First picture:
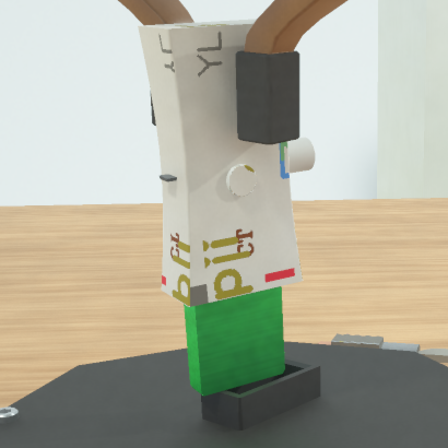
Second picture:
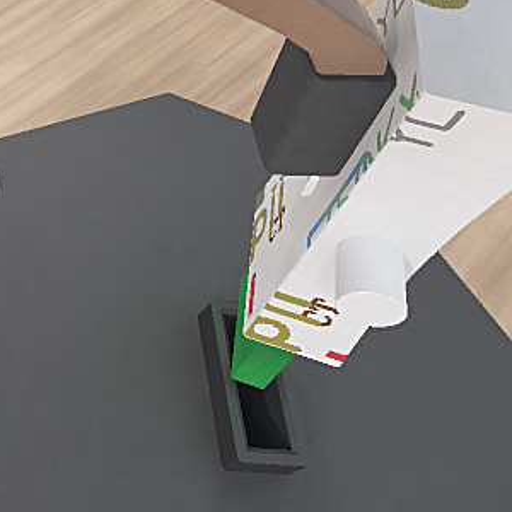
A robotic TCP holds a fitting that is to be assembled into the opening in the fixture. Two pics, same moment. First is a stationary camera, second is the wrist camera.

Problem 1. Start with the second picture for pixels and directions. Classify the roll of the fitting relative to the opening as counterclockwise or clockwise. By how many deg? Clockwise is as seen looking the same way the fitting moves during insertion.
clockwise, 18°

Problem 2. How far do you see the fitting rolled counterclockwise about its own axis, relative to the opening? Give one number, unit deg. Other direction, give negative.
-18

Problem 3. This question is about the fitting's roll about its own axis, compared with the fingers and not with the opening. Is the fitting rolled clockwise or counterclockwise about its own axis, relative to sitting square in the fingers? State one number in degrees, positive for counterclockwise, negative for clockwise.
-18

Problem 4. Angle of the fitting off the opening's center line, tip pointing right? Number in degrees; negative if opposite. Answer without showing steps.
2

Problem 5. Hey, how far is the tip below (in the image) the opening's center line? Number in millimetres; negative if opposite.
-8.5

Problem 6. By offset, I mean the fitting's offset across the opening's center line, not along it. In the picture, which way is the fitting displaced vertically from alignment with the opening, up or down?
Up

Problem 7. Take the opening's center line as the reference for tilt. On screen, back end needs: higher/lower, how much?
Lower, 5°

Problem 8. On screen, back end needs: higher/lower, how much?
Lower, 5°
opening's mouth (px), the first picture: [262, 375]
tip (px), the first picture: [238, 380]
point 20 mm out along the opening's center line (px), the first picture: [260, 296]
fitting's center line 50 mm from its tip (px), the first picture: [226, 175]
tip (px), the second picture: [250, 331]
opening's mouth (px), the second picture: [257, 377]
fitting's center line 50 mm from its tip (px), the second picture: [359, 187]
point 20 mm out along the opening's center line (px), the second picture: [303, 343]
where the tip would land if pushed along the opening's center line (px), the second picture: [248, 333]
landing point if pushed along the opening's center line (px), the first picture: [238, 384]

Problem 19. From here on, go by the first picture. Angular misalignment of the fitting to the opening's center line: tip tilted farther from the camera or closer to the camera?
farther

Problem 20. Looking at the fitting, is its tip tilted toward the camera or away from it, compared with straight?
away
